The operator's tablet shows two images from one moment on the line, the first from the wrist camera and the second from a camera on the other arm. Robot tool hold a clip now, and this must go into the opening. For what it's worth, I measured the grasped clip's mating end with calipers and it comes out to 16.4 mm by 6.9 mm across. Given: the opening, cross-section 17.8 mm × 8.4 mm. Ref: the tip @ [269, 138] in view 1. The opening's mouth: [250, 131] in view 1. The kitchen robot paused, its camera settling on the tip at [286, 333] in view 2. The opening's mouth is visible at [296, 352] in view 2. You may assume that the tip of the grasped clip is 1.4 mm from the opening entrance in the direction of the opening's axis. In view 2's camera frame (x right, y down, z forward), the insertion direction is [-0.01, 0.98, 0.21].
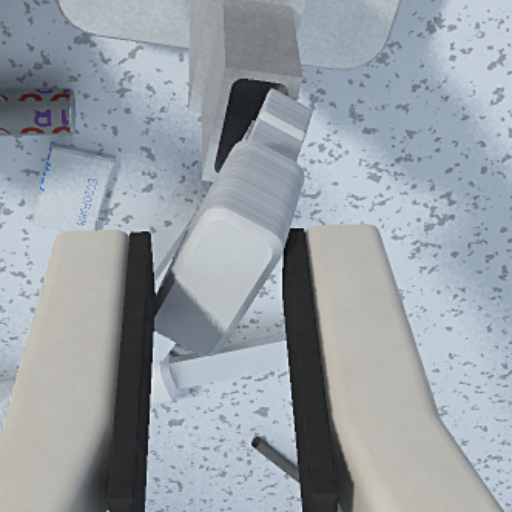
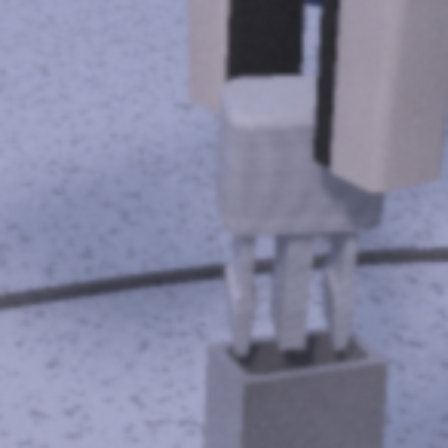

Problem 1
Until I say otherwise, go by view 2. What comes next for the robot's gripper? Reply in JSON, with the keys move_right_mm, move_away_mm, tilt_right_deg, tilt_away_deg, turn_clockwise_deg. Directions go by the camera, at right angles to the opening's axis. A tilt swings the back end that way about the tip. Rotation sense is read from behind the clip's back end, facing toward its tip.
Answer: {"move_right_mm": 1.5, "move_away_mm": -2.4, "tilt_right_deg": -2, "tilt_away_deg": 16, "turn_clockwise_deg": -14}
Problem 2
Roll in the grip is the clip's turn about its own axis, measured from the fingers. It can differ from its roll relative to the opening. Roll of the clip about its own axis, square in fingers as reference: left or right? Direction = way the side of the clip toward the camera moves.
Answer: Left
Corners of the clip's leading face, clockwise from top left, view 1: [271, 87], [313, 110], [268, 186], [228, 164]
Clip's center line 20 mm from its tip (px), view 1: [243, 206]
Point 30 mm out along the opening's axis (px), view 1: [260, 271]
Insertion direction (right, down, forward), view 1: [-0.02, -0.59, 0.81]
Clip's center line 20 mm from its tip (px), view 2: [296, 215]
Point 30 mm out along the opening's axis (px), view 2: [307, 137]
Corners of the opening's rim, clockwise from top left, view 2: [221, 347], [342, 329], [373, 358], [249, 377]
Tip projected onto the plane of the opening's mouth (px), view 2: [286, 343]
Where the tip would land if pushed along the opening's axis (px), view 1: [269, 132]
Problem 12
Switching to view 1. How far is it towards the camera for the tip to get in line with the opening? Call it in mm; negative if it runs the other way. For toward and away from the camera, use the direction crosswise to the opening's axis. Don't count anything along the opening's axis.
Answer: 0.6
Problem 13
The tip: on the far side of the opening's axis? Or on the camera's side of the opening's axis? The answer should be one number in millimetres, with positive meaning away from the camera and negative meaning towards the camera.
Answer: 0.6
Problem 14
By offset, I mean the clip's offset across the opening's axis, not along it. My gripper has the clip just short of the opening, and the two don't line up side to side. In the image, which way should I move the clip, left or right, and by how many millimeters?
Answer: Left, 2.8 mm
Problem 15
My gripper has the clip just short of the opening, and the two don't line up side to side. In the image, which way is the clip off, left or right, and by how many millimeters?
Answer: Right, 2.8 mm
